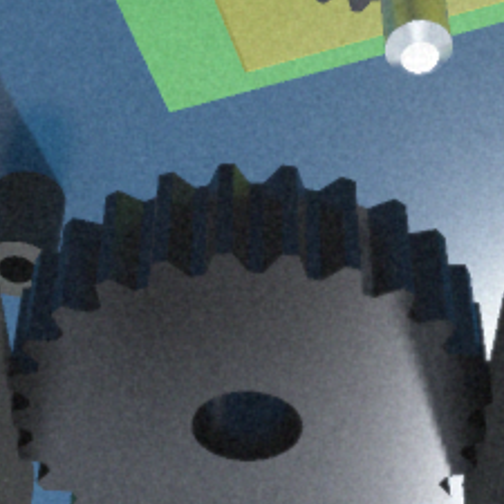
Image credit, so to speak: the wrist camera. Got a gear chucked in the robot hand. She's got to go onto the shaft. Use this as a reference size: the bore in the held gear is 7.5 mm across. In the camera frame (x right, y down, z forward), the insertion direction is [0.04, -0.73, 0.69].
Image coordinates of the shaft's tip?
(419, 57)
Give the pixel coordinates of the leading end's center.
(247, 338)
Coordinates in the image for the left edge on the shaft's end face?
(401, 59)
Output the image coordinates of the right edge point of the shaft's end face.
(438, 56)
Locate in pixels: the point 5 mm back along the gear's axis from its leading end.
(247, 391)
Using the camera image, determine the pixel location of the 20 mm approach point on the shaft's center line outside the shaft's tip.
(440, 226)
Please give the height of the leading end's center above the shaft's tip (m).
0.027
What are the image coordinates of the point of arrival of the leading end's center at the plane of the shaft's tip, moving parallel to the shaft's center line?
(250, 101)
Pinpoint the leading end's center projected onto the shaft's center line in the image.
(449, 295)
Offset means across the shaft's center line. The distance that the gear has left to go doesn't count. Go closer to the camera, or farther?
Closer.
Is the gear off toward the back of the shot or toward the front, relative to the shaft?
Toward the back
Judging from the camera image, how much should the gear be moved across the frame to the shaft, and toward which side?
14 mm toward the right
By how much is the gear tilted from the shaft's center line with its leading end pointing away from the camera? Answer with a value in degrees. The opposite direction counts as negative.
0
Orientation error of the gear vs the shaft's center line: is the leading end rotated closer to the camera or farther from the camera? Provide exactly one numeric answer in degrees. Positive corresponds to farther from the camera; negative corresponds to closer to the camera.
0
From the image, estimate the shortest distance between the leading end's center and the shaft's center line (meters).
0.014
